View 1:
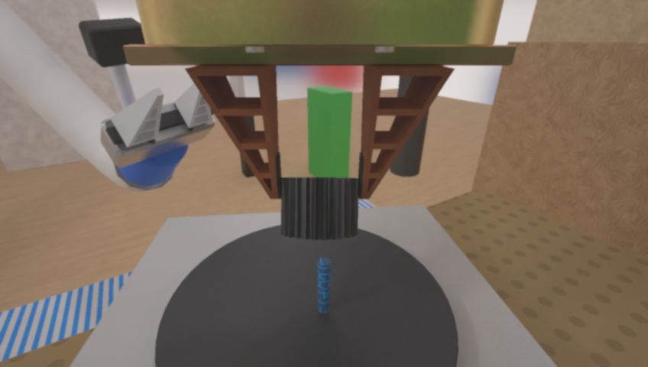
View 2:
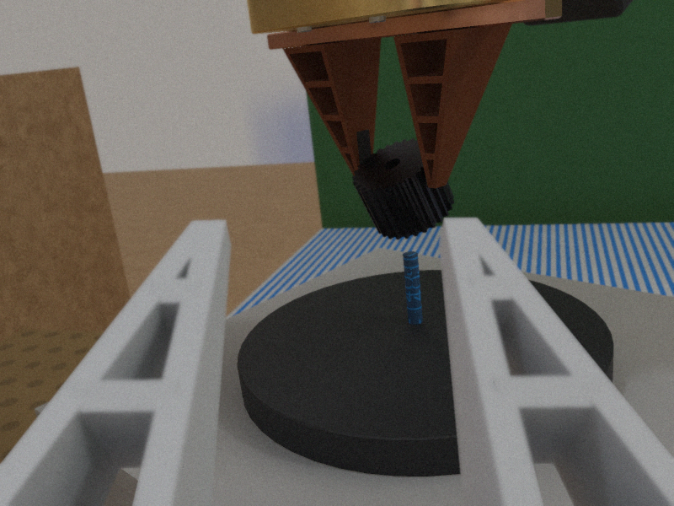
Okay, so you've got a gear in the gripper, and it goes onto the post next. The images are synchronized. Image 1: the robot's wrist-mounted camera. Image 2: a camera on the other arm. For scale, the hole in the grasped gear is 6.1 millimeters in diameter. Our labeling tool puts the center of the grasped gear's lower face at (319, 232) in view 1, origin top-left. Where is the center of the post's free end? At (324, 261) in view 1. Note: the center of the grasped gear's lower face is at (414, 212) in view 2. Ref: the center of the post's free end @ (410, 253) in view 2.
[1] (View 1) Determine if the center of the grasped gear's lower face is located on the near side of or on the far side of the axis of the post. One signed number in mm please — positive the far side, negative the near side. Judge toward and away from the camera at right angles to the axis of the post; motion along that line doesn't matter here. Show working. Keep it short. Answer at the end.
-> View 1: bottom at (319, 232), post at (324, 261)
View 2: bottom at (414, 212), post at (410, 253)
Let g be the gap along the axis, d the offset away from view 1's camera, and s the offset to the right in view 1
s ≈ -2.0 mm
In view 1 it looks 11.1 mm out along the axis: 0.77 g + 0.64 d + 0.01 s = 11.1
In view 2 it looks 15.2 mm out along the axis: 0.95 g - 0.23 d + 0.22 s = 15.2
Solving: g = 16.0 mm, d = -1.9 mm
So: -1.9

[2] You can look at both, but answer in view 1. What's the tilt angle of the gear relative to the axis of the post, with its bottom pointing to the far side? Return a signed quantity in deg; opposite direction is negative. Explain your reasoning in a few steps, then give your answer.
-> If it were straight, the gear would be seen about 55° from end-on
It's seen about 80° from end-on
Its top leans 80 - 55 = 25° to the far side, so its bottom points to the near side
So: -25

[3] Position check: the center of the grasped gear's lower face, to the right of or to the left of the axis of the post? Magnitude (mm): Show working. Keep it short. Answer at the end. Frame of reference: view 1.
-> Bottom at (319, 232), post at (324, 261)
Gap along the axis ≈ 16.1 mm
Pushed straight on, it lands at (319, 264)
Its miss has a component of 4.7 px left
Scale that way ≈ 2.35 px/mm
Offset = 4.7 / 2.35 = 2.0 mm
So: 2.0 mm left

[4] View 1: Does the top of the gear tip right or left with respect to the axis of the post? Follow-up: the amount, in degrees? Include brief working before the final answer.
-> Bottom at (319, 232)
20 mm back along its center line: (319, 182)
If it were straight, that would be at (319, 188)
The difference has a component of 0.3 px right
At about 2.6 px/mm, that's 0.3 / 2.6 = 0.1 mm
Its top leans asin(0.1 / 20) = 0° that way
So: 0 degrees
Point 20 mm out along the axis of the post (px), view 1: (324, 222)
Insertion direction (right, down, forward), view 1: [0.00, 0.90, 0.44]
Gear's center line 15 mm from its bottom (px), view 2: (399, 179)
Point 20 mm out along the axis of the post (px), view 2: (406, 202)
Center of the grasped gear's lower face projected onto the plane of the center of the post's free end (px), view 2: (417, 253)

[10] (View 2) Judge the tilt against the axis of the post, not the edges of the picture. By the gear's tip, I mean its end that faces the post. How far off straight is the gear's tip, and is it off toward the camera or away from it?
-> 19°, away from the camera

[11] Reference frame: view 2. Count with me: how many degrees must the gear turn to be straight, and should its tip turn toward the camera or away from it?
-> 19 degrees, toward the camera.
